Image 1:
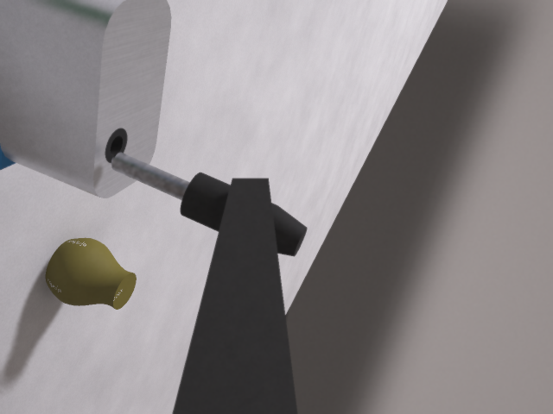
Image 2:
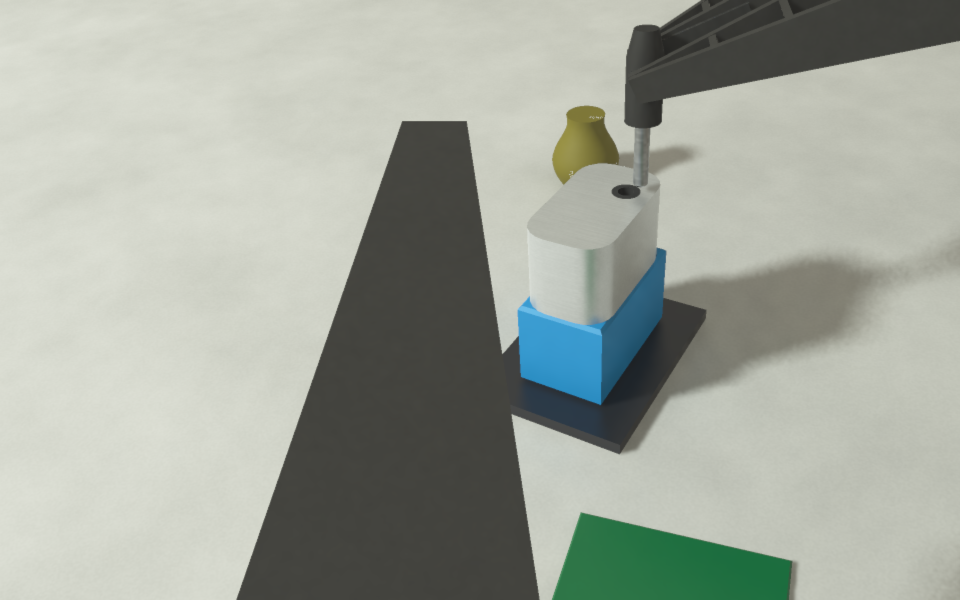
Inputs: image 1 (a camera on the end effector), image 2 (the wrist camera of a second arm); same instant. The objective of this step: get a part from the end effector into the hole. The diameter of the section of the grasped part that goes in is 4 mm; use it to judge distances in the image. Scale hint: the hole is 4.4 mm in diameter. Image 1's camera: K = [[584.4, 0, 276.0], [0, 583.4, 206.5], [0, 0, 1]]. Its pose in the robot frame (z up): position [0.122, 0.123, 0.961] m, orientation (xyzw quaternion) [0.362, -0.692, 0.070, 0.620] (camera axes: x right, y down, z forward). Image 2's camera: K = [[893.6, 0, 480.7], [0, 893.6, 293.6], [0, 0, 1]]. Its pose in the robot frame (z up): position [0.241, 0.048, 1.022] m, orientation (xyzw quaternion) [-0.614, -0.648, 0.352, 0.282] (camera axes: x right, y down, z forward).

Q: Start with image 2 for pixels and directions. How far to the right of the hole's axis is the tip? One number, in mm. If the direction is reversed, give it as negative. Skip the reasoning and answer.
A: 4
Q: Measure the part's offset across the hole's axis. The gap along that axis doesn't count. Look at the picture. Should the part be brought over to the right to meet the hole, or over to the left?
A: left
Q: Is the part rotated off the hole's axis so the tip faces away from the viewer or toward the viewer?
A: Toward
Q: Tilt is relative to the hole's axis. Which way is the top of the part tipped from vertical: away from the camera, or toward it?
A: away
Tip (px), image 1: x=115, y=160
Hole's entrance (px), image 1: x=116, y=145
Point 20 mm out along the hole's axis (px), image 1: x=200, y=178
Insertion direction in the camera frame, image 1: [-0.91, -0.35, 0.22]
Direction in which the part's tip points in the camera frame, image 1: [-0.90, -0.39, 0.17]
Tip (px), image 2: x=640, y=184
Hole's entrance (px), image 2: x=625, y=191
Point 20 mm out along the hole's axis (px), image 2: x=628, y=123
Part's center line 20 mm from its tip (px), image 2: x=643, y=113
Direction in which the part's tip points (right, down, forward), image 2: [0.06, 0.84, 0.54]
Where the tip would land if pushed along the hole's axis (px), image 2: x=640, y=192
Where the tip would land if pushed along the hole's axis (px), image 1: x=105, y=156
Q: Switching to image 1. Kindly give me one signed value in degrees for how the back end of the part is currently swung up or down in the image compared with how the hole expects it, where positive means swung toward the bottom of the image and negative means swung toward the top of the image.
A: +2°
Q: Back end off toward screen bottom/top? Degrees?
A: Toward screen bottom, 2°
